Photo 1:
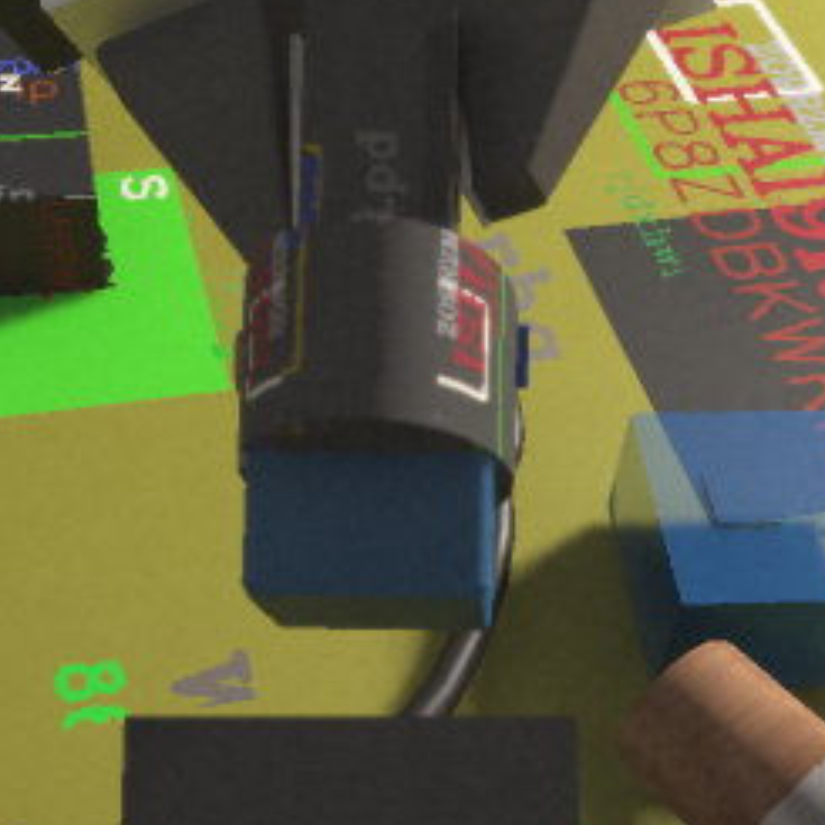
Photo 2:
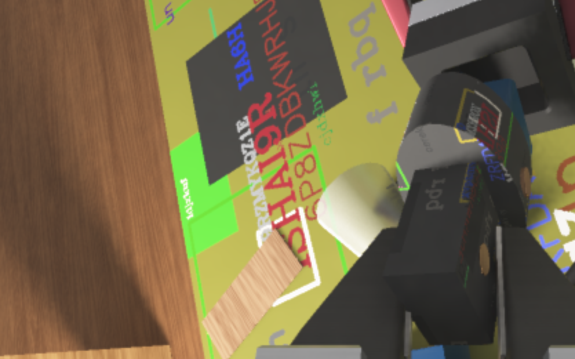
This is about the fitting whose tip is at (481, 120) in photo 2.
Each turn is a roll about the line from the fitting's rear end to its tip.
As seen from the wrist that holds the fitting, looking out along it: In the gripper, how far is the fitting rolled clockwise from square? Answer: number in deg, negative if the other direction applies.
-18
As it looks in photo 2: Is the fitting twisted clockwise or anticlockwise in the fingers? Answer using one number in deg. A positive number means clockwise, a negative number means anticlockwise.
-18
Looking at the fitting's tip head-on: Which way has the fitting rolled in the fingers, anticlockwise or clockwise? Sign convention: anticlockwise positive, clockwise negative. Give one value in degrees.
-18
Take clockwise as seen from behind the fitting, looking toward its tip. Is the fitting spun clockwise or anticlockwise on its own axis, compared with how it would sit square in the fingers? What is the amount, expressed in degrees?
Anticlockwise, 18 degrees
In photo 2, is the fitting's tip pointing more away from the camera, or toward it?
Away
